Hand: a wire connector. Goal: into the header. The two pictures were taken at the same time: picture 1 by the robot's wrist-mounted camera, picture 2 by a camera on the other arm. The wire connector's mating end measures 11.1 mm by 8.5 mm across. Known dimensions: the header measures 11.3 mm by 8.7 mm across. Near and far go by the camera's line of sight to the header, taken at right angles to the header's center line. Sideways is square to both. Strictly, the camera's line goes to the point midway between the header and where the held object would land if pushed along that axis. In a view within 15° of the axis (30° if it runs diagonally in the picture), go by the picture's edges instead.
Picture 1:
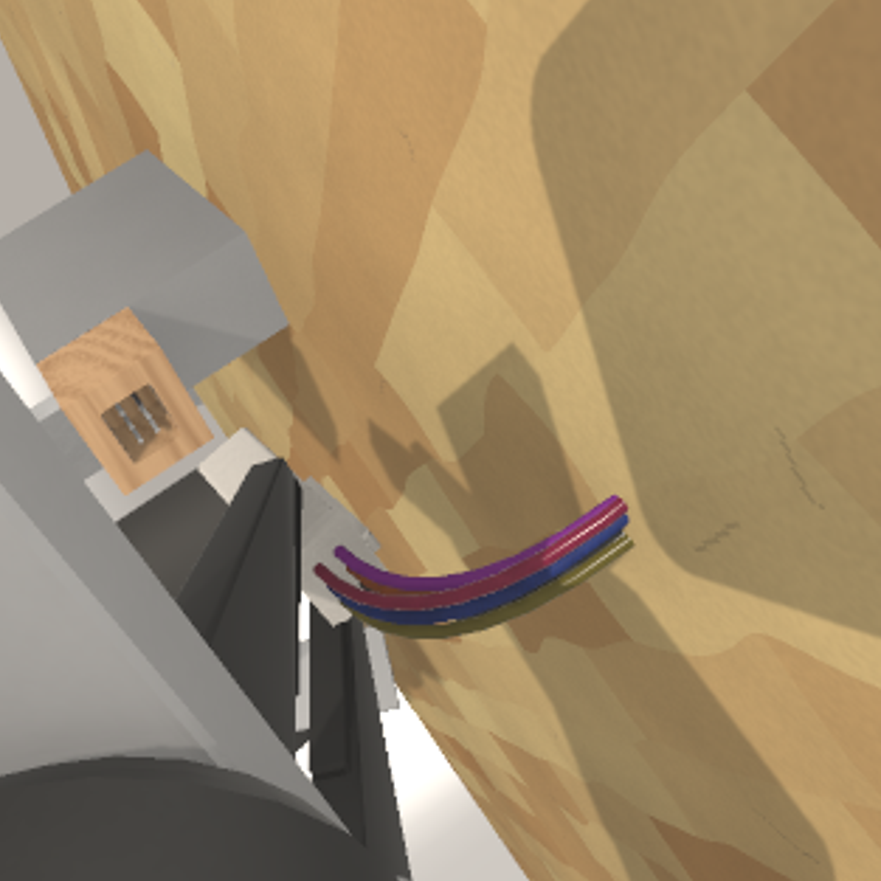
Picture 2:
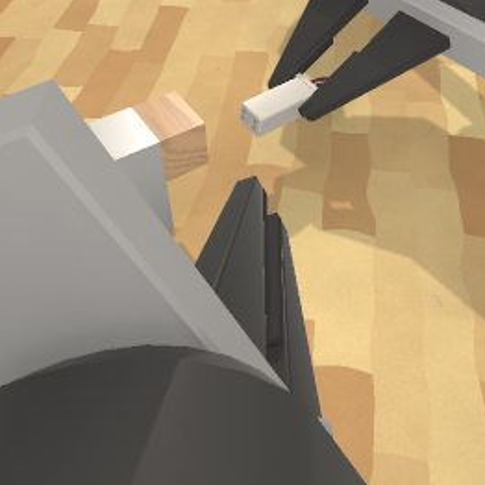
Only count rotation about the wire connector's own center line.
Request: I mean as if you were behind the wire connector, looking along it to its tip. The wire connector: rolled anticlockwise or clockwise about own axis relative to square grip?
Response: anticlockwise

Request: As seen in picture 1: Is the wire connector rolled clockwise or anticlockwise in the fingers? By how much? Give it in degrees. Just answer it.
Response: 7° anticlockwise

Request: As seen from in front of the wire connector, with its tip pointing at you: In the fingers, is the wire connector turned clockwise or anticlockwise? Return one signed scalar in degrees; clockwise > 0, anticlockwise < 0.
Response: 7
